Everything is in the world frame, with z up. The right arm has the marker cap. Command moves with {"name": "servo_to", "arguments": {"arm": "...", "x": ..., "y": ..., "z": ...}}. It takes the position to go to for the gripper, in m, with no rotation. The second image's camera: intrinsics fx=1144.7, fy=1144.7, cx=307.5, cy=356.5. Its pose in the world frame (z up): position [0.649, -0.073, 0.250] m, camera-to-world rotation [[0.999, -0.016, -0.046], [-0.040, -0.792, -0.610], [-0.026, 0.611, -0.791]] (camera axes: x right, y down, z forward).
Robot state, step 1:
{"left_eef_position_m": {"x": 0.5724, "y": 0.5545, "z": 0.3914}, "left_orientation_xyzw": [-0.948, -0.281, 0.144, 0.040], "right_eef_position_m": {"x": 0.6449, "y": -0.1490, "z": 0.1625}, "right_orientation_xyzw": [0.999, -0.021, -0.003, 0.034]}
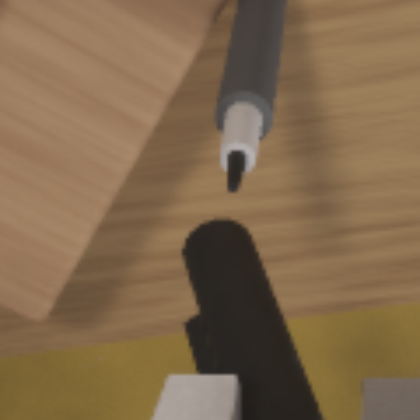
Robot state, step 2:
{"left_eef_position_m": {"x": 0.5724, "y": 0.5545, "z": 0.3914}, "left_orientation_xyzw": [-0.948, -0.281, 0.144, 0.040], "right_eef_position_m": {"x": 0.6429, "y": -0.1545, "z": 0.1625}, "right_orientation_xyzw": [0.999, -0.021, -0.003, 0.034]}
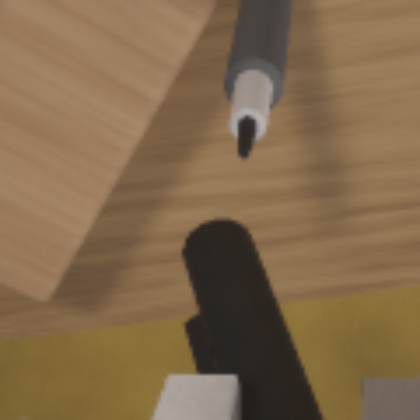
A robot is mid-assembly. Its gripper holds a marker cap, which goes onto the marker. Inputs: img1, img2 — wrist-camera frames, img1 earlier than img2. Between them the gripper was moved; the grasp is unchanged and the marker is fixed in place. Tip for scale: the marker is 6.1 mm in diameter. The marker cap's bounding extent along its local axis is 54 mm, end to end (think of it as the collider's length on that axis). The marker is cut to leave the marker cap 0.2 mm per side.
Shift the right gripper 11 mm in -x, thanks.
{"name": "servo_to", "arguments": {"arm": "right", "x": 0.6319, "y": -0.1545, "z": 0.1625}}
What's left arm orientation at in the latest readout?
[-0.948, -0.281, 0.144, 0.040]
